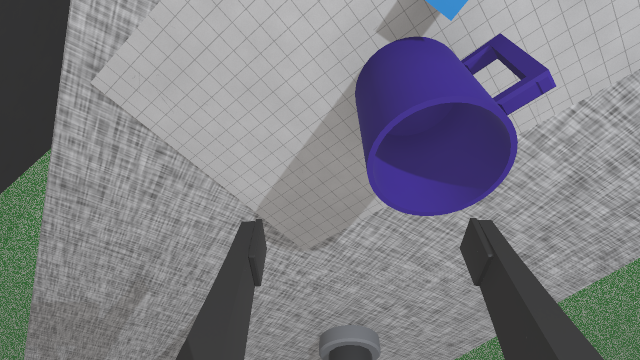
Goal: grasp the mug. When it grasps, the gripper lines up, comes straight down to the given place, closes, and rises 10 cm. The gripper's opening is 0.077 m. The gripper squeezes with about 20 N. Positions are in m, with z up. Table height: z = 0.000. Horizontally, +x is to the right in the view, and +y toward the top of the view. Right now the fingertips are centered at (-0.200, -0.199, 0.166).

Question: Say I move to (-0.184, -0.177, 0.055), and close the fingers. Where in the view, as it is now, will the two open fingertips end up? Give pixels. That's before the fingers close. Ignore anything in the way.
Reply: (311, 70) and (441, 69)

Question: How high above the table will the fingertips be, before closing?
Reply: 0.055 m

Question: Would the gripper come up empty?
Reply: Yes.

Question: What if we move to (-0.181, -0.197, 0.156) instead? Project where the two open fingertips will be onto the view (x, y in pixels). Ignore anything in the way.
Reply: (315, 213) and (506, 212)

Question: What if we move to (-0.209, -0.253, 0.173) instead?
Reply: (254, 326) and (419, 325)

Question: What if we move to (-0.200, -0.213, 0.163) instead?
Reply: (268, 253) and (453, 252)

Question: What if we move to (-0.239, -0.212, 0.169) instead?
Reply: (170, 263) and (360, 262)

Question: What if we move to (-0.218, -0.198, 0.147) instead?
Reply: (228, 200) and (408, 199)

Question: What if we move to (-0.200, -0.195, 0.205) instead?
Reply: (246, 324) and (509, 323)

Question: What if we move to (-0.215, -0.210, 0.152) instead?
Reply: (237, 228) and (413, 227)
